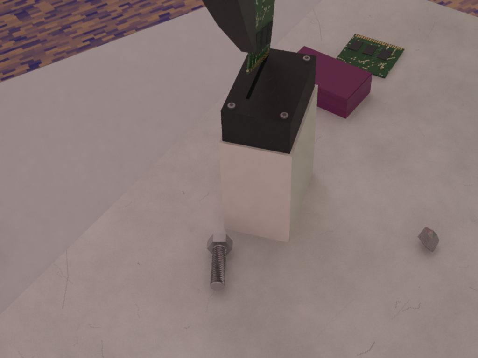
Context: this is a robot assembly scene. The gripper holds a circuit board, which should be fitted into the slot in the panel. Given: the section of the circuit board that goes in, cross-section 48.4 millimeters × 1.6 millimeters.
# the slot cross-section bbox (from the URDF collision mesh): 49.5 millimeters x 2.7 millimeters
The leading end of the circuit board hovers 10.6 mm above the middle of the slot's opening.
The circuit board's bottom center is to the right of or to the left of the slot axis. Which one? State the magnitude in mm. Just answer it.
0 mm

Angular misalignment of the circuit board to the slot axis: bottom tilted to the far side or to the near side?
near side

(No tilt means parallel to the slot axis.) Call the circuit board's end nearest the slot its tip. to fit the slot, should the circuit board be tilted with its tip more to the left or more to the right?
right

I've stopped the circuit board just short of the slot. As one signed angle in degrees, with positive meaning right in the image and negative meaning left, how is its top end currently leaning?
6°

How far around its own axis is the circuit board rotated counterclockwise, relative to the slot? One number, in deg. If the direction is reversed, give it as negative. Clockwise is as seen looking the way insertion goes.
-1

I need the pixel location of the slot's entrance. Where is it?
x=258, y=75

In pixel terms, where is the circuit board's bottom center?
x=258, y=64

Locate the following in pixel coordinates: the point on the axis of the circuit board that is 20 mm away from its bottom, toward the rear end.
x=261, y=34

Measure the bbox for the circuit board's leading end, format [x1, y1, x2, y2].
[246, 54, 269, 74]

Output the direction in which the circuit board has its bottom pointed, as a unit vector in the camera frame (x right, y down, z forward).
[-0.08, 0.90, 0.43]

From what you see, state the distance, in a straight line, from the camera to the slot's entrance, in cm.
53.8 cm

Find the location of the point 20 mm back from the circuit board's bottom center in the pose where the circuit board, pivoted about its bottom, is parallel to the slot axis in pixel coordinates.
x=258, y=39

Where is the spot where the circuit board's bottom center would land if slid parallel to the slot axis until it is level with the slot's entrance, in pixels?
x=258, y=76
